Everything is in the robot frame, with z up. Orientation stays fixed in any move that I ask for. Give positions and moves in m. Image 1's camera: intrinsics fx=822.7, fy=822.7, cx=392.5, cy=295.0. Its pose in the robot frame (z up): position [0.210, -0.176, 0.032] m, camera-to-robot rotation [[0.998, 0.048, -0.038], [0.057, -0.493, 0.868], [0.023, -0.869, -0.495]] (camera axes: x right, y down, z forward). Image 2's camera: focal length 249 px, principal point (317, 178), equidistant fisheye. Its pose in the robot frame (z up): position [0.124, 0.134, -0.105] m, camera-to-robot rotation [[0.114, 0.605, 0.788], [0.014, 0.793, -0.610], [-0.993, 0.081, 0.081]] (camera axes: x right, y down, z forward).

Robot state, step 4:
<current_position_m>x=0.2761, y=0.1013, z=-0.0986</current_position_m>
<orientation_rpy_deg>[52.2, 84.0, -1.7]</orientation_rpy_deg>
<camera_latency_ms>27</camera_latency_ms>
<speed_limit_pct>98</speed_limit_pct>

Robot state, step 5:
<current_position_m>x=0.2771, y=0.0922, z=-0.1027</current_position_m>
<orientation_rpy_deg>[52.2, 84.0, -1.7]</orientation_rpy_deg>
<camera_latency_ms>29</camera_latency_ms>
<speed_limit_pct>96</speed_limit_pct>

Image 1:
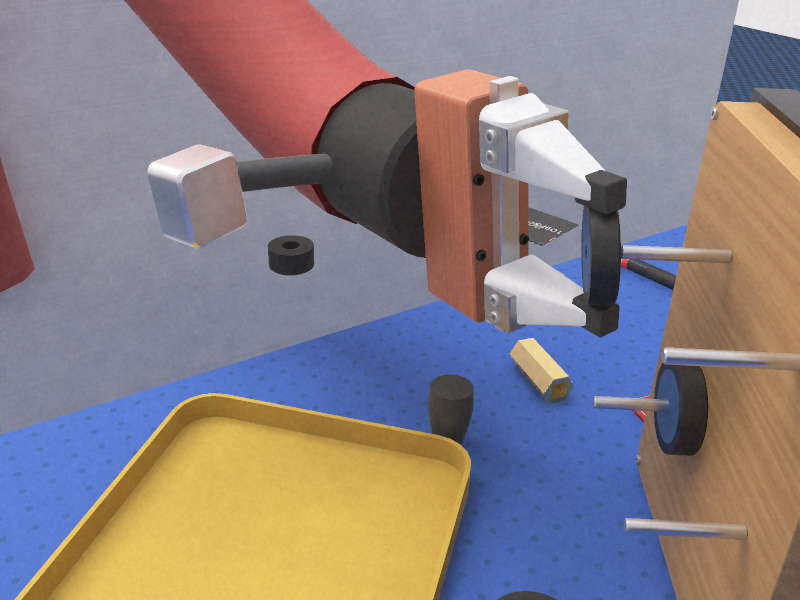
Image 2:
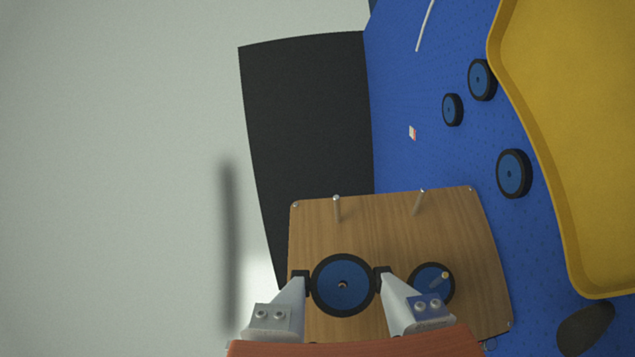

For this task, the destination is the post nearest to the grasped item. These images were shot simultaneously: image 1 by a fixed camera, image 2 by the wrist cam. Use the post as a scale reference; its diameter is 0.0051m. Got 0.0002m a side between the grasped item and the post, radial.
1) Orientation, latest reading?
[52.2, 84.0, -1.7]
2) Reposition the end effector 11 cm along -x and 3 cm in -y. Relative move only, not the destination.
x=-0.1100, y=-0.0300, z=0.0000
